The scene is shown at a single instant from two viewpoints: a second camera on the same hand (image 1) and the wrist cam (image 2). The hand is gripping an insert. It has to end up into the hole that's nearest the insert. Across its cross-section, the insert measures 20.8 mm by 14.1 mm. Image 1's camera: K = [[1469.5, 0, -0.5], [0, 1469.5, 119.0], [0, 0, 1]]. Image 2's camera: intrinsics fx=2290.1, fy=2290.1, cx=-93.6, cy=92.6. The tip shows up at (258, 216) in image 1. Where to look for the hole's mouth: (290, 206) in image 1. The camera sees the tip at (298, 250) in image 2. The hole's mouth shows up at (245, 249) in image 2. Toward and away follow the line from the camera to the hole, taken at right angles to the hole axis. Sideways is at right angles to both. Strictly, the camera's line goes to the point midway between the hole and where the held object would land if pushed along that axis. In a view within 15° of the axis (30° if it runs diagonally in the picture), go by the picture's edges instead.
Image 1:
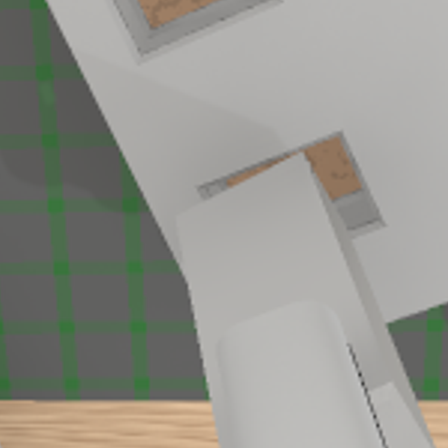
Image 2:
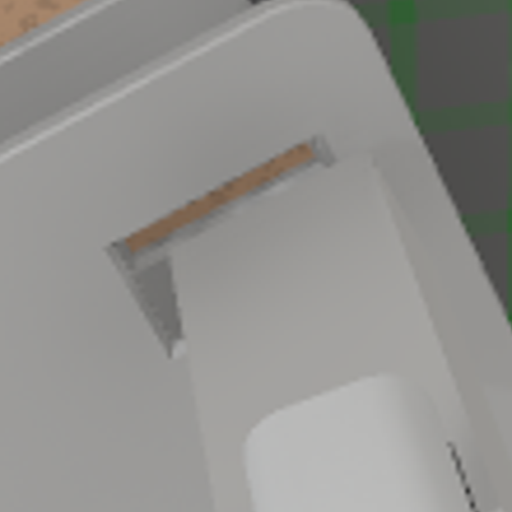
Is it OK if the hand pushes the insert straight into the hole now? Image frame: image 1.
No. Tilt the insert's tail end 11° left and 6° toward the camera, pivoting on its tip. Turn it 3° clockwise, as seen from its tail end. Move the insert 4 mm right and 1 mm toward the camera. Then slide it straight in.
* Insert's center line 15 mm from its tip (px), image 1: (274, 269)
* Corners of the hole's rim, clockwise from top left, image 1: (204, 190), (338, 137), (377, 223), (244, 272)
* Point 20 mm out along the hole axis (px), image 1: (287, 261)
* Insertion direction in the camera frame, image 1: [0.21, -0.32, 0.93]
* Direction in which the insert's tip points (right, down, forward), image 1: [0.01, -0.43, 0.90]
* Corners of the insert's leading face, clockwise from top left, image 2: (183, 247), (358, 158), (413, 253), (241, 338)
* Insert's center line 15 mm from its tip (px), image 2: (322, 332)
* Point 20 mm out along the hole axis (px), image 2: (313, 378)
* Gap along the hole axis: 2 mm
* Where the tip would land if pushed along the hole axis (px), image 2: (290, 235)
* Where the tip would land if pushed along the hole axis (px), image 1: (259, 210)
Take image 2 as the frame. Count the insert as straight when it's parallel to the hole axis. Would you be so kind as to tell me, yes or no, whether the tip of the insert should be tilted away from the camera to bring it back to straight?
No
